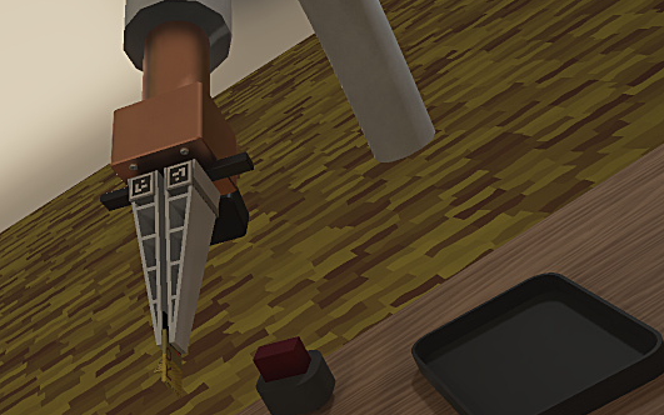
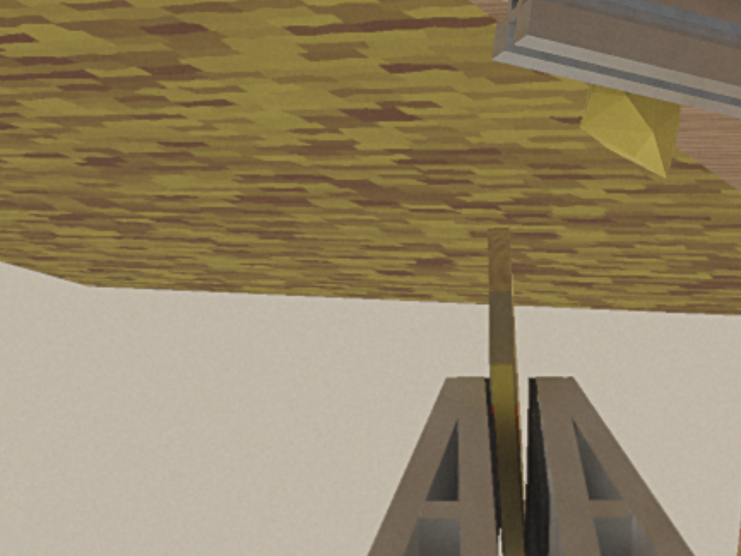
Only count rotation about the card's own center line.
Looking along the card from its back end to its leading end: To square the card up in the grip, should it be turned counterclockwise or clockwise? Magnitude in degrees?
clockwise, 4°

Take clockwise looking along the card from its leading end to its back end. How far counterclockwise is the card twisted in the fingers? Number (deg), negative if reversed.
-4
